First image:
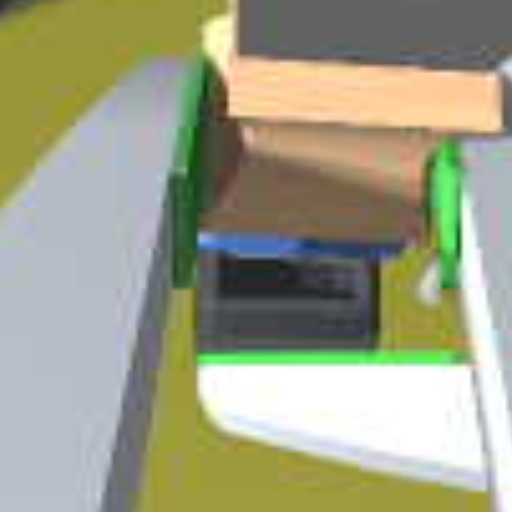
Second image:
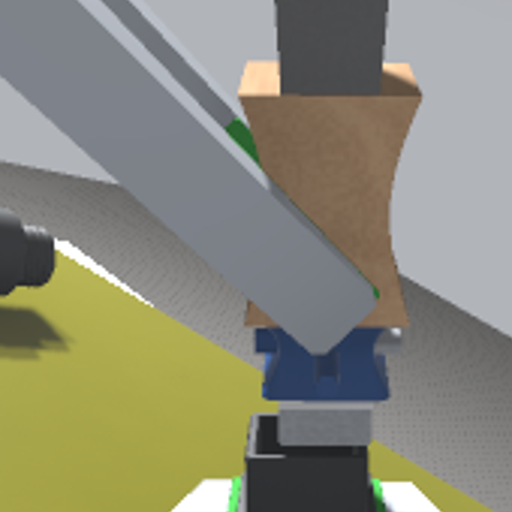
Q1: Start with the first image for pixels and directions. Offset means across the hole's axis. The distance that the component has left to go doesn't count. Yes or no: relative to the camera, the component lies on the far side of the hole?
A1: Yes
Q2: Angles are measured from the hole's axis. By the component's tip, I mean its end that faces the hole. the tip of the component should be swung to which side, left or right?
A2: right
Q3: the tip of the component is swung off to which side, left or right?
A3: left
